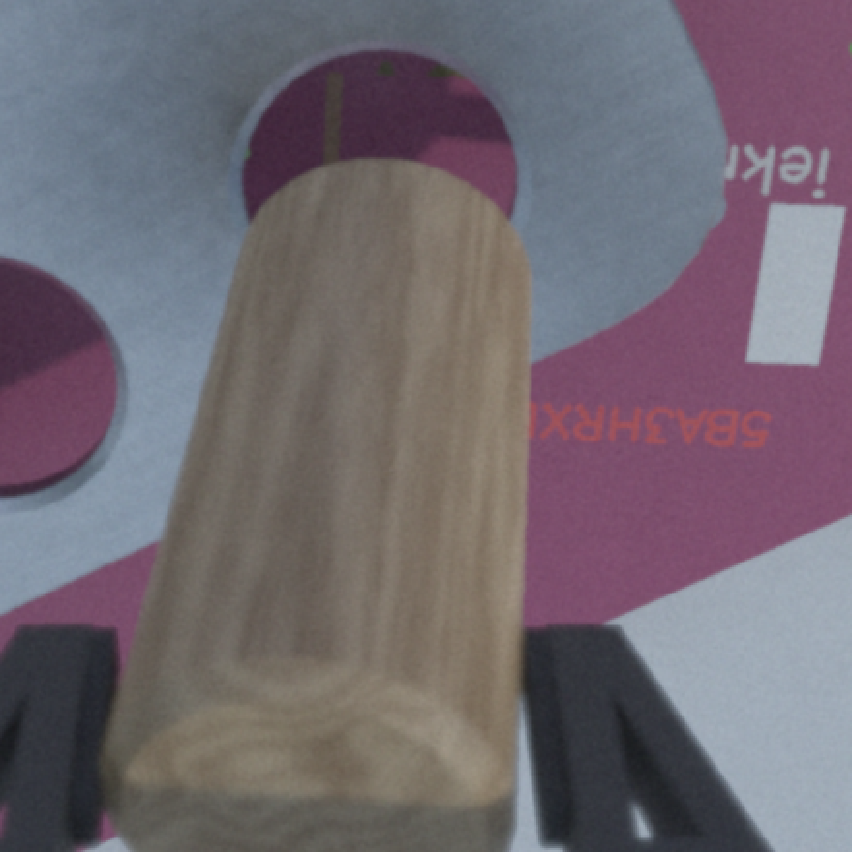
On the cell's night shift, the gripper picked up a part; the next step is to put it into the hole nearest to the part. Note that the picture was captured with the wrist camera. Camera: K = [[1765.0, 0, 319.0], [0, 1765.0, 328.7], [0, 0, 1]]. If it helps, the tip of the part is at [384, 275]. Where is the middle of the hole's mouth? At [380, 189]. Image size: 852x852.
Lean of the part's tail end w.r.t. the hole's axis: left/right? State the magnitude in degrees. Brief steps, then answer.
Tip at [384, 275]
50 mm back along its center line: [318, 719]
If it were straight, that would be at [413, 589]
The difference has a component of 109.4 px left
At about 16.36 px/mm, that's 109.4 / 16.36 = 6.7 mm
Its tail end leans asin(6.7 / 50) = 8° that way, so its tip points right
=> Left, 8 deg
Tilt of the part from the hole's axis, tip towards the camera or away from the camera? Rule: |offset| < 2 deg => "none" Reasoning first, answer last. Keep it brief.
Tip at [384, 275]
50 mm back along its center line: [318, 719]
If it were straight, that would be at [413, 589]
The difference has a component of 134.6 px away from the camera
At about 13.78 px/mm, that's 134.6 / 13.78 = 9.8 mm
Its tail end leans asin(9.8 / 50) = 11° that way, so its tip points towards the camera
=> Towards
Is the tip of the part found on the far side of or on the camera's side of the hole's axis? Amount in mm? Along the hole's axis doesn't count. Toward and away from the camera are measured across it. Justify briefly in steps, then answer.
Tip at [384, 275], hole at [380, 189]
Gap along the axis ≈ 12.4 mm
Pushed straight in, it lands at [380, 225]
Its miss has a component of 35.7 px away from the camera
Scale that way ≈ 10.3 px/mm
Offset = 35.7 / 10.3 = 3.5 mm
=> Far side, 3.5 mm
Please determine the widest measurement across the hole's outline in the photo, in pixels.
278 px
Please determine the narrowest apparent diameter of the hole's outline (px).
262 px
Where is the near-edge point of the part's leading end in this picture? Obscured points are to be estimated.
[371, 166]
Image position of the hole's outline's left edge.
[242, 202]
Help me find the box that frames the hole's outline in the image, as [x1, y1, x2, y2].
[242, 53, 519, 316]
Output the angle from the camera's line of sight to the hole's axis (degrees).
19 deg
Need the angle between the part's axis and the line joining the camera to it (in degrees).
34 deg
